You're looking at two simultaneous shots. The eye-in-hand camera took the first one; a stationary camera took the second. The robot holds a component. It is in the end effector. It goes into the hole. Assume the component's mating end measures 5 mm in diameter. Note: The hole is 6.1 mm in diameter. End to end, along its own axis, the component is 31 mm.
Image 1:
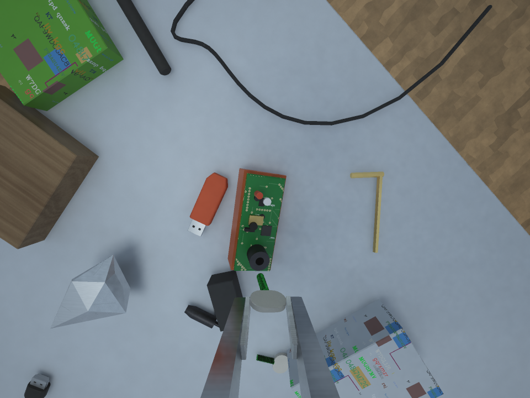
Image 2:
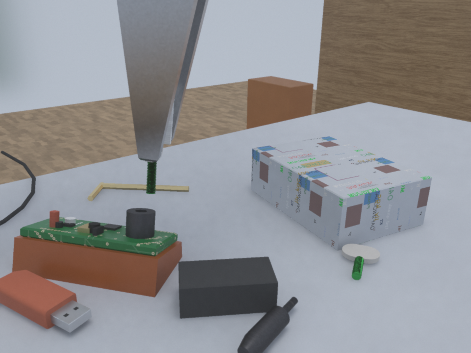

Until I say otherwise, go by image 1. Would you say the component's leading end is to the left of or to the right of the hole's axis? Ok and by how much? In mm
3.5 mm left

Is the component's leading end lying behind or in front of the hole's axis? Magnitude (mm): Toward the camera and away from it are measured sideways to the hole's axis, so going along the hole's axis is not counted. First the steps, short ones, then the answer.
Image 1: tip at [260, 276], hole at [259, 261]
Image 2: tip at [150, 193], hole at [141, 211]
Let g be the gap along the axis, d the offset away from image 1's camera, and s the offset to the right in image 1
s ≈ -3.5 mm
In image 1 it looks 8.7 mm out along the axis: 0.52 g + 0.85 d + 0.02 s = 8.7
In image 2 it looks 9.1 mm out along the axis: 0.98 g + 0.01 d + 0.22 s = 9.1
Solving: g = 10.0 mm, d = 4.2 mm
Answer: 4.2 mm behind

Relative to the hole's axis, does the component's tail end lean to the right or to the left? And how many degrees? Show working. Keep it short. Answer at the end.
Tip at [260, 276]
30 mm back along its center line: [270, 308]
If it were straight, that would be at [272, 308]
The difference has a component of 1.5 px to the left
At about 1.93 px/mm, that's 1.5 / 1.93 = 0.8 mm
Its tail end leans asin(0.8 / 30) = 2° that way, so its tip points to the right
Answer: 2° left
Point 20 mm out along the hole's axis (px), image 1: [266, 277]
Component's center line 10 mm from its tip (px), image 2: [151, 173]
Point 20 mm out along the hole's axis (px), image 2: [142, 172]
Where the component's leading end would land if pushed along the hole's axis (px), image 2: [149, 212]
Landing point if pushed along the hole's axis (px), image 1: [257, 268]

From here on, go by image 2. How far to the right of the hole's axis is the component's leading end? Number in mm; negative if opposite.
4.4

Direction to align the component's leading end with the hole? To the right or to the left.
Left
